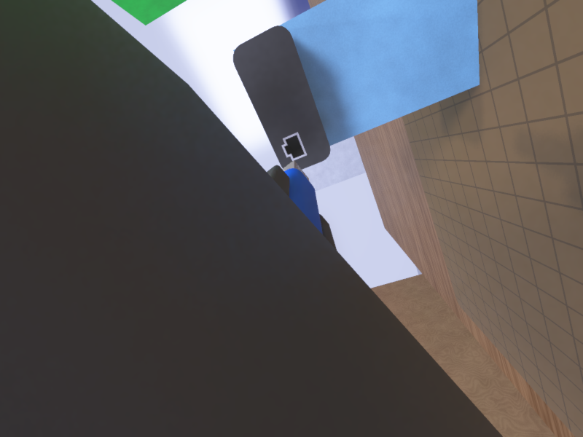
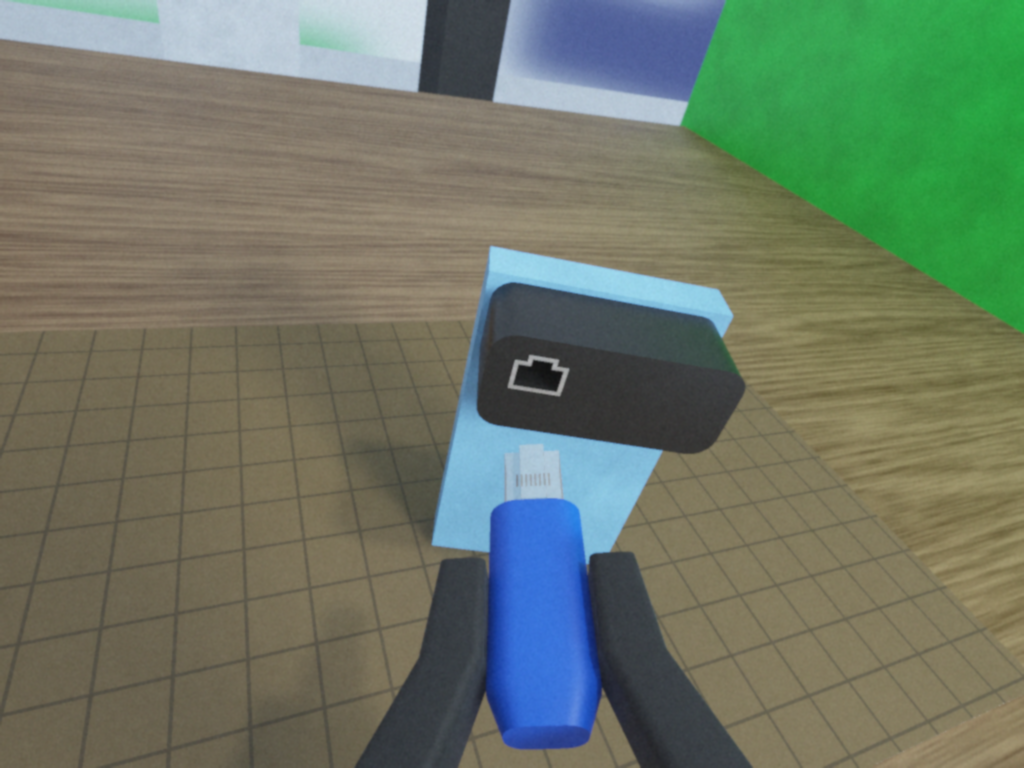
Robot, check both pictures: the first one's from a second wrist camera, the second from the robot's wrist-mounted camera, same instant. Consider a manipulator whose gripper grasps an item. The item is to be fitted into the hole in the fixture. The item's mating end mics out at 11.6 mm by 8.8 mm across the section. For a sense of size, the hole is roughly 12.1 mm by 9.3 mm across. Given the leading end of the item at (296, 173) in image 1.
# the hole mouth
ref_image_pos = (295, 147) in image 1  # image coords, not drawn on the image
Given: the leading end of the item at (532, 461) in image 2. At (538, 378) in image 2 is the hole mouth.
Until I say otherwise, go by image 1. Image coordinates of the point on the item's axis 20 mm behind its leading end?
(296, 191)
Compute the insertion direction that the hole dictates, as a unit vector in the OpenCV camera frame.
[0.00, -0.53, 0.85]
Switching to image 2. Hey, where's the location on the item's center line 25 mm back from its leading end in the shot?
(537, 560)
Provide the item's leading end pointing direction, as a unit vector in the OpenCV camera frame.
[0.00, -0.63, 0.78]
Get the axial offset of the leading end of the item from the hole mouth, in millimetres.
31.6 mm
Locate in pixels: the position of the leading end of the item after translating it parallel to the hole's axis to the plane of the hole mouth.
(527, 373)
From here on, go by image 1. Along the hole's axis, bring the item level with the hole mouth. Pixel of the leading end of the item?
(295, 152)
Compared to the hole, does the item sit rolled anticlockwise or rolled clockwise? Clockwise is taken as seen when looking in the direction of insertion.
anticlockwise
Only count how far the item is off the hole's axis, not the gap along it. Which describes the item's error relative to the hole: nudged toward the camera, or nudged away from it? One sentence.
It's nudged away from the camera.
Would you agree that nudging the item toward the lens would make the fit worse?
No
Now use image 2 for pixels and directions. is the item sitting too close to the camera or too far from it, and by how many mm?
too close to the camera, 1.9 mm
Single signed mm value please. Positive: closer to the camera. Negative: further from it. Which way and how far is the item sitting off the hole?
1.9
